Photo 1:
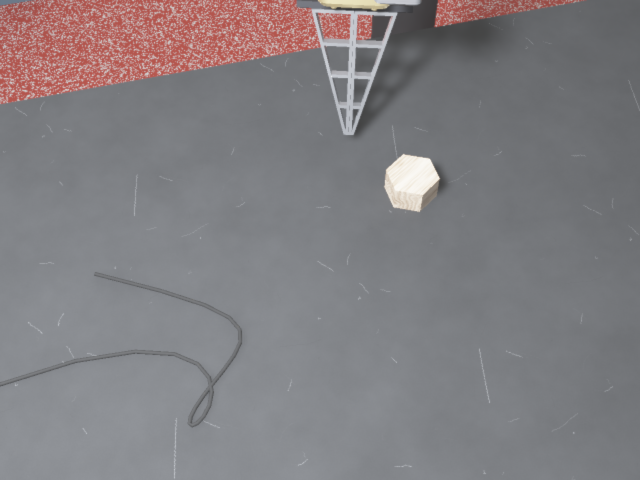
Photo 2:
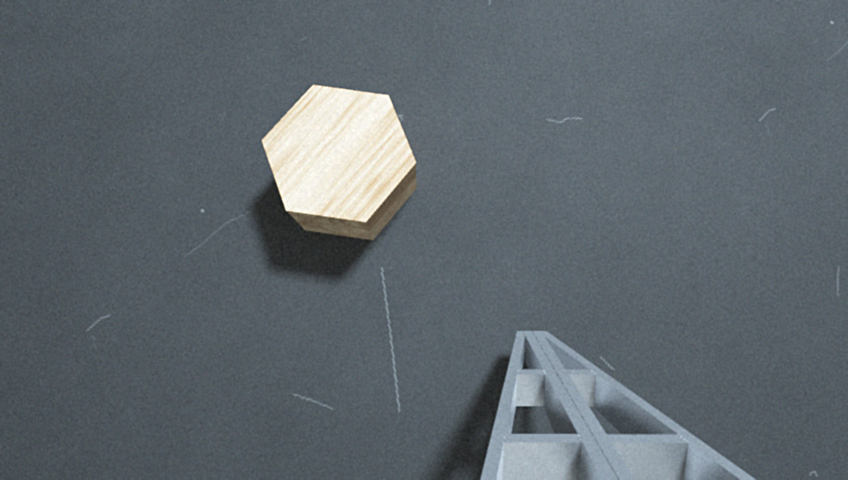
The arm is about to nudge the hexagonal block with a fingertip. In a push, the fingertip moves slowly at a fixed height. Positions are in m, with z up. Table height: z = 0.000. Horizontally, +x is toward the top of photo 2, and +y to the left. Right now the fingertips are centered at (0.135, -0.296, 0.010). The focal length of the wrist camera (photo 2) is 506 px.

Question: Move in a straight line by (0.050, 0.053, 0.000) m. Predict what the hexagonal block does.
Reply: It slides along with almost no turn.

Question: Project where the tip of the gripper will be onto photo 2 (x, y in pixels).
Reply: (362, 186)

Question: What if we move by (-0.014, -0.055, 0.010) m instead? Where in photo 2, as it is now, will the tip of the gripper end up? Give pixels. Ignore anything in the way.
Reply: (737, 392)

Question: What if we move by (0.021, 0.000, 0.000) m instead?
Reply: (528, 272)

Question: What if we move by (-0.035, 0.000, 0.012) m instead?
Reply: (546, 473)
